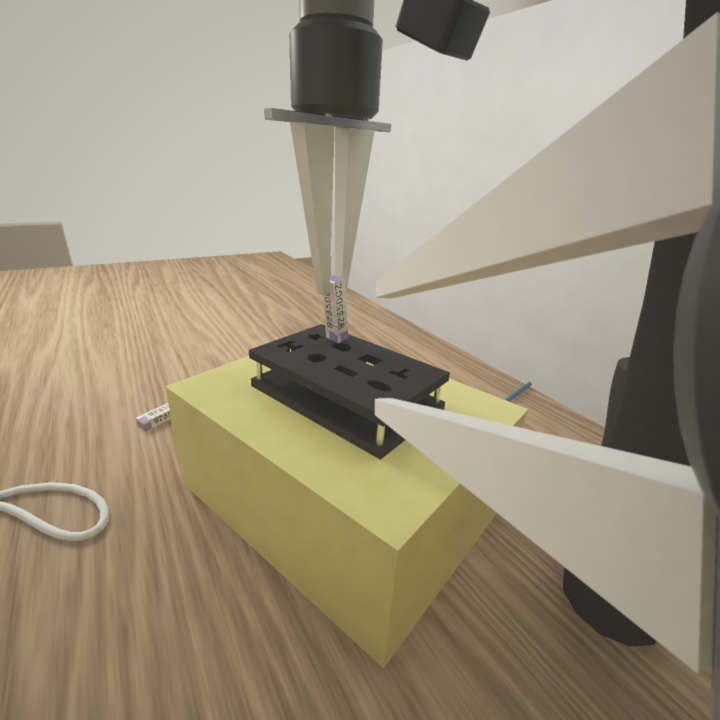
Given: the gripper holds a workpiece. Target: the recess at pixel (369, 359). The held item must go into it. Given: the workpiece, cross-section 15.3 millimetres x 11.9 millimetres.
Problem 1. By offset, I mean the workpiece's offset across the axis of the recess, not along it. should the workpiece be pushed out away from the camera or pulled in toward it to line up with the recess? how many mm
pulled in toward the camera, 31.2 mm

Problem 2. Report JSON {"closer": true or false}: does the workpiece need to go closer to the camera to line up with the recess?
{"closer": true}

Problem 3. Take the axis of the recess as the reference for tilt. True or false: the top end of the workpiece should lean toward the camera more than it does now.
False

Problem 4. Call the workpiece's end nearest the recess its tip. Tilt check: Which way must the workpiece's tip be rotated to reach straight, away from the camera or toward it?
The tip must be rotated 6° toward the camera.

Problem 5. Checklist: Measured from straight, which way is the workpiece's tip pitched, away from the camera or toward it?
The tip is pitched 6° away from the camera.

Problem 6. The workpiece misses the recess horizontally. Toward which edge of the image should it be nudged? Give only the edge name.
right

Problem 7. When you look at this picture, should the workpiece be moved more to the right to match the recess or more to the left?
right

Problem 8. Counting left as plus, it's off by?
27.8 mm

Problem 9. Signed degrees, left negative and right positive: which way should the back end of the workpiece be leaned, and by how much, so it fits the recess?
+5°
